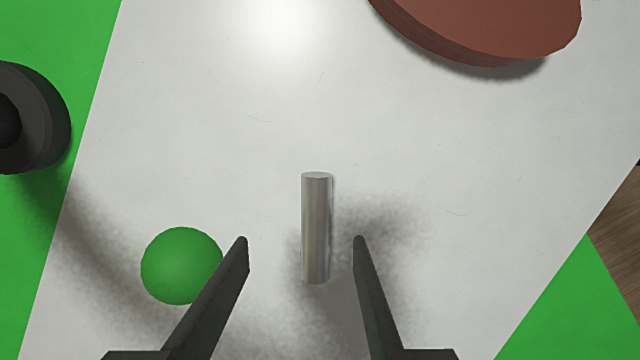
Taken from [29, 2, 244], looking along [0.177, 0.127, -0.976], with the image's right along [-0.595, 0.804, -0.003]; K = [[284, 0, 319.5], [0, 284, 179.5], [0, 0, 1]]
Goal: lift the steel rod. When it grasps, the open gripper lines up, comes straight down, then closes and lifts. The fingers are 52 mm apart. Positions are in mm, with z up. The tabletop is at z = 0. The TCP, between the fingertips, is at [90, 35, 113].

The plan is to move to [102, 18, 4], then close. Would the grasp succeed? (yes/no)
no
